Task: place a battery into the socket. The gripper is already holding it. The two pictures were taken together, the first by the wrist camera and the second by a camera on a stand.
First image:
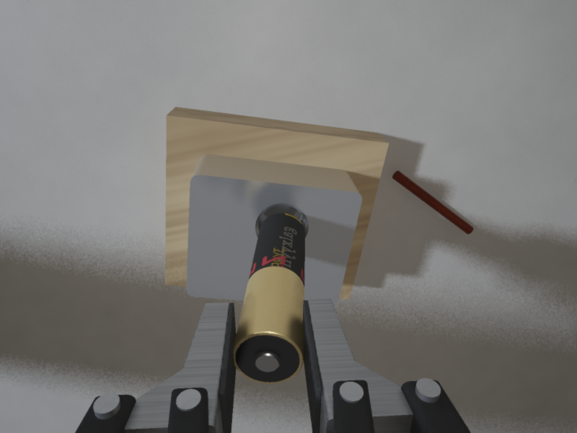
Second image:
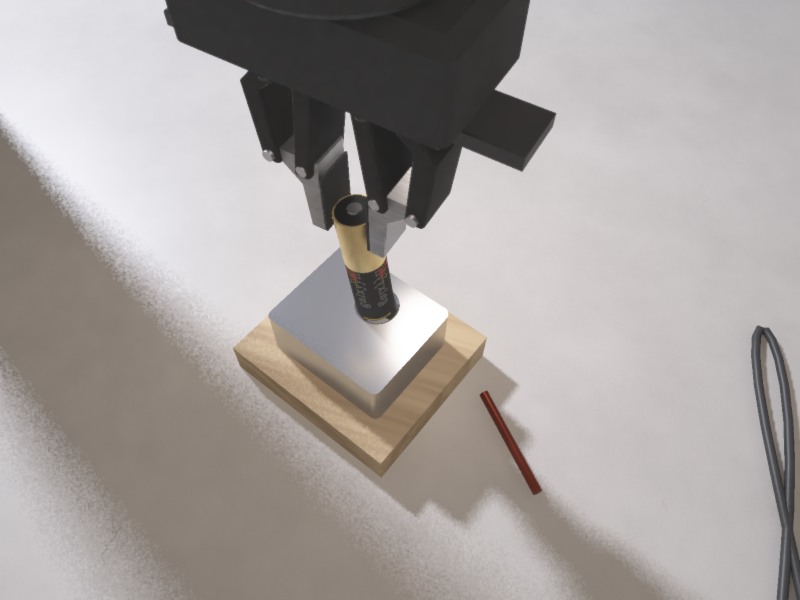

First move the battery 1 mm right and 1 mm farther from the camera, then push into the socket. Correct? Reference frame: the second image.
No. Swing the battery's rear end 6° right, pivoting on its tip. Then make that move, and push it straight in.
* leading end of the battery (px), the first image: (282, 233)
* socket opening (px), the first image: (282, 227)
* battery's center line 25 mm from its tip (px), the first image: (278, 269)
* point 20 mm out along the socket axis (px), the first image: (284, 253)
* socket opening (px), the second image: (377, 305)
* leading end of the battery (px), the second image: (375, 304)
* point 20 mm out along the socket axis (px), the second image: (376, 280)
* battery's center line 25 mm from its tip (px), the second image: (368, 272)
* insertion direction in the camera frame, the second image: [-0.02, 0.55, 0.84]
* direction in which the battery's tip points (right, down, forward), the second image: [0.09, 0.57, 0.82]
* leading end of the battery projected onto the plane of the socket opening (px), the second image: (375, 307)
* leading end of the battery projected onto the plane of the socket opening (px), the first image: (282, 230)
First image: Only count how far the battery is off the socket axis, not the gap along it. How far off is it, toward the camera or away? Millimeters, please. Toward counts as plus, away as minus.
-1 mm
